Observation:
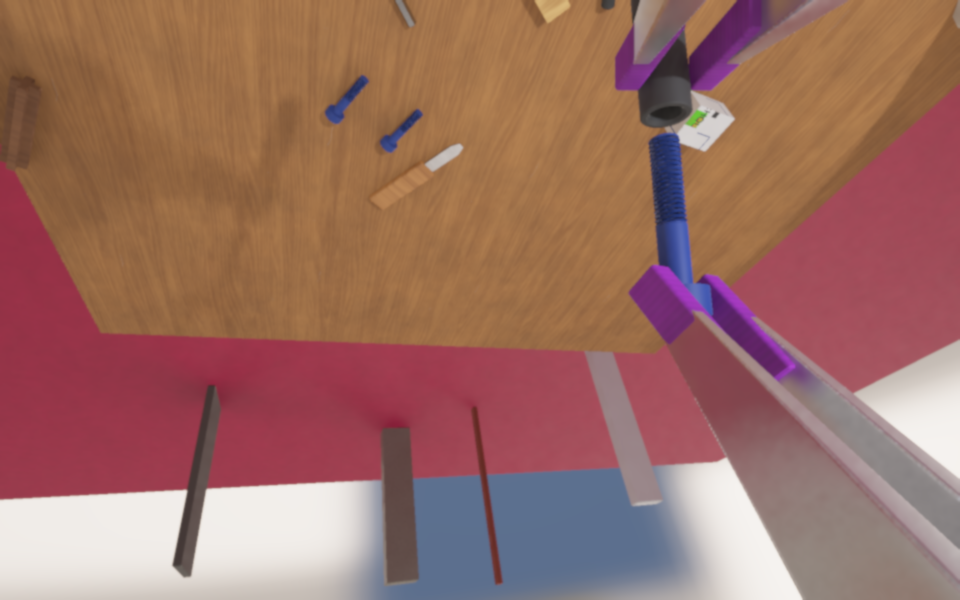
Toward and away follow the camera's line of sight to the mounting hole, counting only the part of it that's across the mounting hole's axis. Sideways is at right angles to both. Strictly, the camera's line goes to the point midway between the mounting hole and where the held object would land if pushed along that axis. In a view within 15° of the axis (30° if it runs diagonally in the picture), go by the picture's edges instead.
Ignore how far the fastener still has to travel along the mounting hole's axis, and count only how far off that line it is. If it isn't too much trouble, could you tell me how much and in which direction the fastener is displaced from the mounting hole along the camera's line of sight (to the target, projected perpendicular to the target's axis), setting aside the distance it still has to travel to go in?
1 mm toward the camera
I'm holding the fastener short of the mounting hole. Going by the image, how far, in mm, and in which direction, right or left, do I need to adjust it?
1 mm, right
